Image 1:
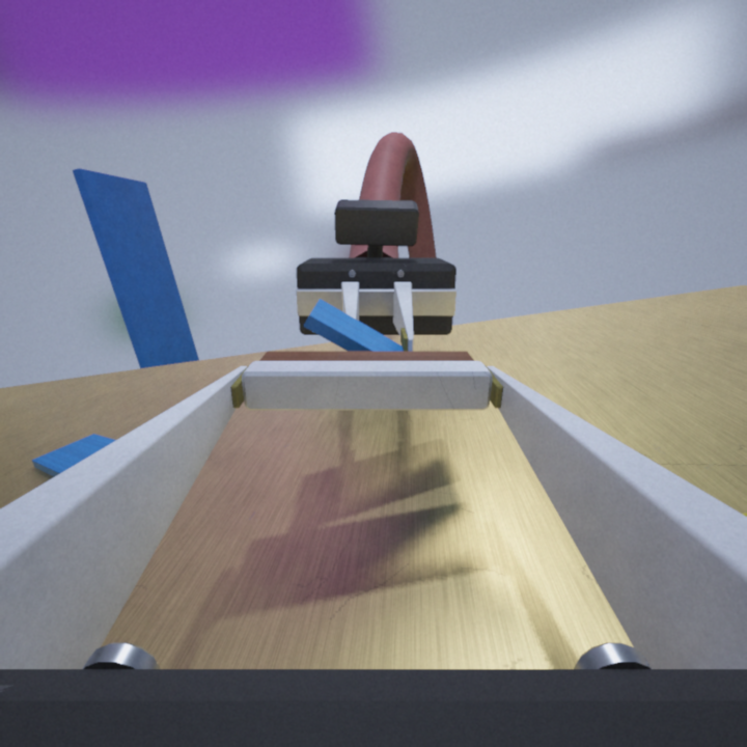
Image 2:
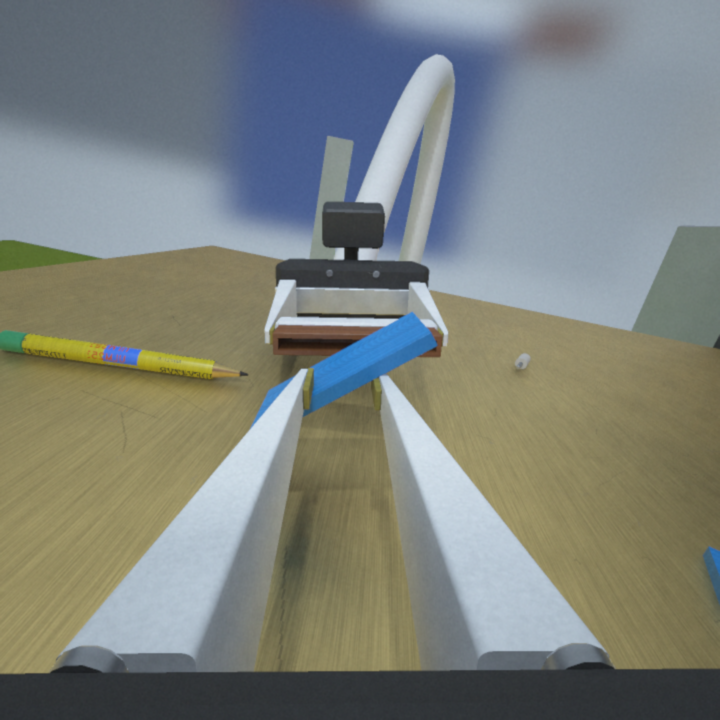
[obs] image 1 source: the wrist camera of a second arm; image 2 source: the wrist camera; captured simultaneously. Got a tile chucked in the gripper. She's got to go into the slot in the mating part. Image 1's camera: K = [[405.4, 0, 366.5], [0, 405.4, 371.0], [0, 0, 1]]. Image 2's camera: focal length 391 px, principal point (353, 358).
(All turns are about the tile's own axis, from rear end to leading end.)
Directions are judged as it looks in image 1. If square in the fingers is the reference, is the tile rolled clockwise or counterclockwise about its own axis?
Clockwise
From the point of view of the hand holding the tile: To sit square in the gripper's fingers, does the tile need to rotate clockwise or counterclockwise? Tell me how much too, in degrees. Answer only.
30.6° clockwise
